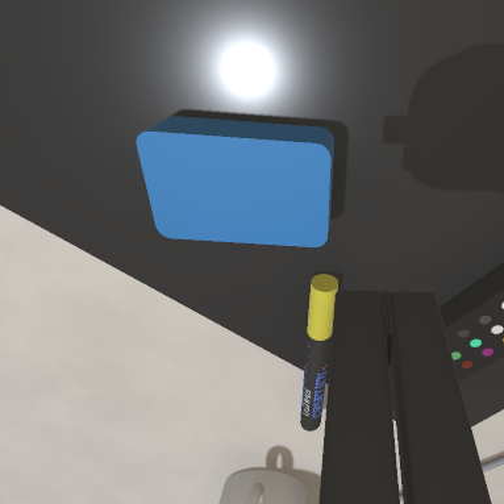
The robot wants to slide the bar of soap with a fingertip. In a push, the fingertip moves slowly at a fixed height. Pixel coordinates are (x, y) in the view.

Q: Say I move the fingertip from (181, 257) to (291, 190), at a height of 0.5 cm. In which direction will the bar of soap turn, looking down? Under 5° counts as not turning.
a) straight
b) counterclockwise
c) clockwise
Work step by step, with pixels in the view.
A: In the view, it goes mostly right.
The center of mass is at (245, 183). Projected to the push's height, it's at (249, 177).
The push's line passes below the center of mass.
Pushing right, below the center of mass, turns it counterclockwise.
Answer: b
